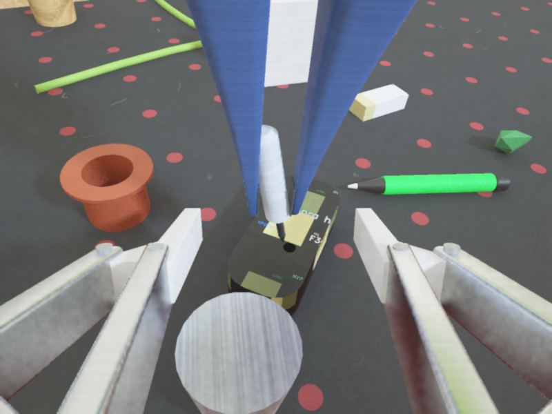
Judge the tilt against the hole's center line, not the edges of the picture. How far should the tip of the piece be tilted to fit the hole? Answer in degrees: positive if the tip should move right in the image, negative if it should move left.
-11°
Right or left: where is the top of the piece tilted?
left
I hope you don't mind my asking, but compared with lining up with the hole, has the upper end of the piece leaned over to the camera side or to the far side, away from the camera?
Camera side
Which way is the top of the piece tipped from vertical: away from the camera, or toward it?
toward
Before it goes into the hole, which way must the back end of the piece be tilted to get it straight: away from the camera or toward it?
The back end must be tilted 4° away from the camera.
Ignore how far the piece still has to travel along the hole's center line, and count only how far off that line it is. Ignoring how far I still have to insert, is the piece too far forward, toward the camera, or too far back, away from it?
It's too far forward.
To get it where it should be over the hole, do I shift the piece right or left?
right
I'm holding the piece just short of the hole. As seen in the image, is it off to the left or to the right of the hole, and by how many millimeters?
To the left, 2.9 mm
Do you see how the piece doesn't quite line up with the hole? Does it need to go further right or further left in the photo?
It needs to go further right.
